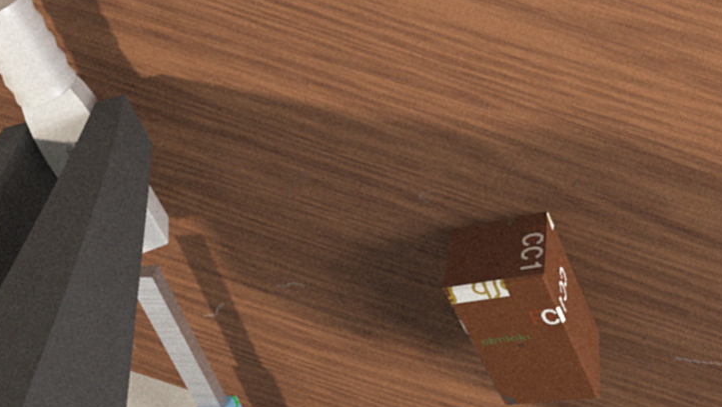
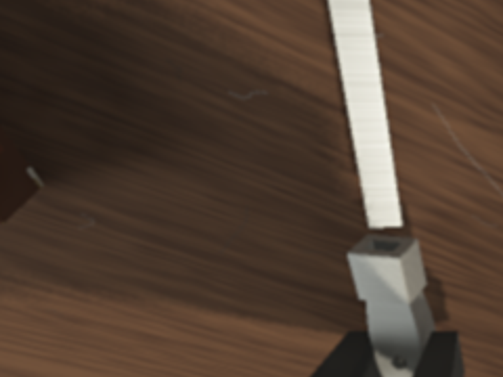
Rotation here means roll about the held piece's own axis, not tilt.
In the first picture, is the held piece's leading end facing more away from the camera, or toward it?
away
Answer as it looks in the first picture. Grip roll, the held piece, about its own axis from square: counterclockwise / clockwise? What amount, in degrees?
counterclockwise, 11°
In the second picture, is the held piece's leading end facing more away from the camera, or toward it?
toward
